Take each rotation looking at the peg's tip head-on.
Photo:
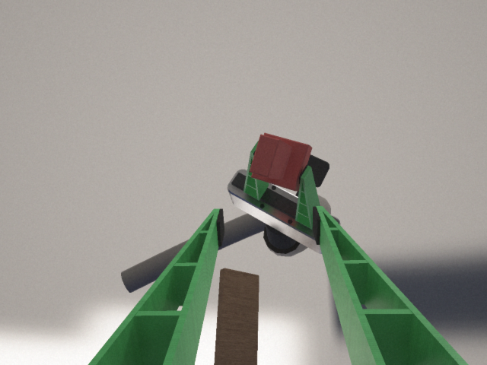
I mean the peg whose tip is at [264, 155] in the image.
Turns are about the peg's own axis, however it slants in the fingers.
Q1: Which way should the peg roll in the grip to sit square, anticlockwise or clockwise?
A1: Clockwise
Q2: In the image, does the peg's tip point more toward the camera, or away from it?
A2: Toward
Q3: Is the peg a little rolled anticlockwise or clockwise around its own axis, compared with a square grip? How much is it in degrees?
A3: Anticlockwise, 10°
